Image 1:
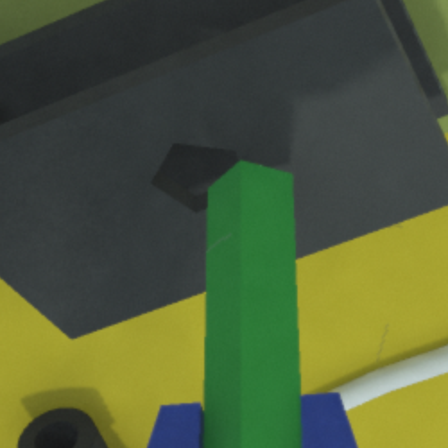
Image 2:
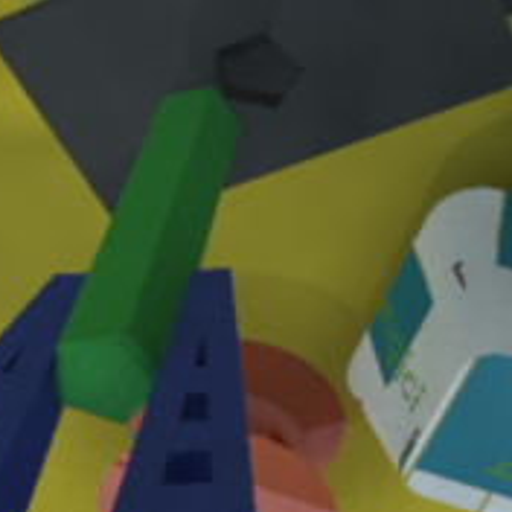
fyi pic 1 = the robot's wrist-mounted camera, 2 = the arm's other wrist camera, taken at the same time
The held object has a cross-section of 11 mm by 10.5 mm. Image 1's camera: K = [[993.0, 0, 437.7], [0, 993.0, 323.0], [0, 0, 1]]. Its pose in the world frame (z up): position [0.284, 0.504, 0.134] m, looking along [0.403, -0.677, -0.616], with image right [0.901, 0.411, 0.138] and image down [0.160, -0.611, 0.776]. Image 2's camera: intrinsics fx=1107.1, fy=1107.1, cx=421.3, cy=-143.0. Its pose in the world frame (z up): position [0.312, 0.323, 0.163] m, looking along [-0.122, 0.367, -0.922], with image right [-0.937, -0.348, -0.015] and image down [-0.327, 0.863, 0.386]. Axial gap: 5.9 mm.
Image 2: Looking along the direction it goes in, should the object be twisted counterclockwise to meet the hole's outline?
Yes.

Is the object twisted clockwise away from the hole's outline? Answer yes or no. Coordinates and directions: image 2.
Yes

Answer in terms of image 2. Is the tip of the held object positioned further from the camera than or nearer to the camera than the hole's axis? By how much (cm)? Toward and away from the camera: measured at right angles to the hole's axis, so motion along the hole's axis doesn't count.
further, 0.56 cm

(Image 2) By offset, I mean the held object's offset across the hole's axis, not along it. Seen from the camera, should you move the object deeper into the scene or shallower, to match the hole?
Shallower

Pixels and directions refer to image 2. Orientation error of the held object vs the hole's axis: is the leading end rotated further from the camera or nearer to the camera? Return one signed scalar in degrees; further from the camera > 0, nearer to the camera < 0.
6

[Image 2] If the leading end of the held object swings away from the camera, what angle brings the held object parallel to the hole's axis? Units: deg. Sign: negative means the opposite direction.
-6
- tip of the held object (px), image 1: (254, 185)
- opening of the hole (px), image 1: (200, 177)
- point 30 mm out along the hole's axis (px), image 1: (198, 355)
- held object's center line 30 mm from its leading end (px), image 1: (256, 388)
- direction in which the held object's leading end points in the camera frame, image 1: [-0.11, -0.83, 0.54]
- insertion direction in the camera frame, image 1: [-0.14, -0.78, 0.62]
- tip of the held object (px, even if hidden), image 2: (198, 118)
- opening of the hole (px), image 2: (256, 72)
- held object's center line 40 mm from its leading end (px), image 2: (125, 324)
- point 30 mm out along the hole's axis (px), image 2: (216, 220)
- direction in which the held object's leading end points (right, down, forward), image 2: [-0.01, -0.30, 0.95]
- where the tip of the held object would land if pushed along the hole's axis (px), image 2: (207, 93)
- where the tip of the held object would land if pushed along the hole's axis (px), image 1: (253, 155)

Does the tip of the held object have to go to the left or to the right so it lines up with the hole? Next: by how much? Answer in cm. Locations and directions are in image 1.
left, 0.68 cm
